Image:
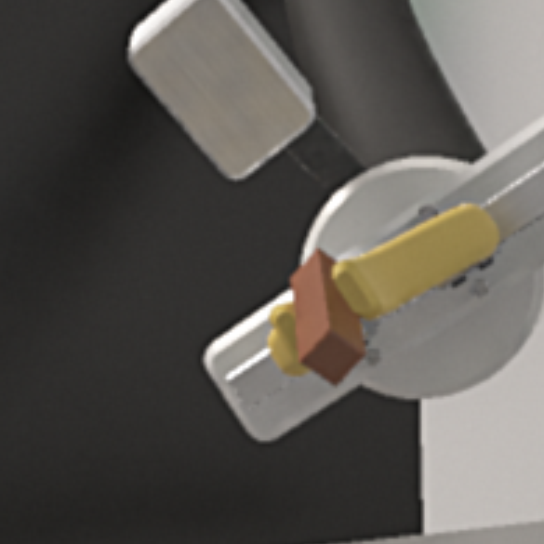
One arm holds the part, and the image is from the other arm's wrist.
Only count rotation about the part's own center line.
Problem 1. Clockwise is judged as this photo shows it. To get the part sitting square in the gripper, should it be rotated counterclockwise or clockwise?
Clockwise
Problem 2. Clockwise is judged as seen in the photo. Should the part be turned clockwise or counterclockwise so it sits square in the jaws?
Clockwise
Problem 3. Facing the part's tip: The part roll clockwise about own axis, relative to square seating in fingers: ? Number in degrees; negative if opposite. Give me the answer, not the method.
-15
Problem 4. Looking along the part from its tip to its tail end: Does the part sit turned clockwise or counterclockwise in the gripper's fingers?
Counterclockwise
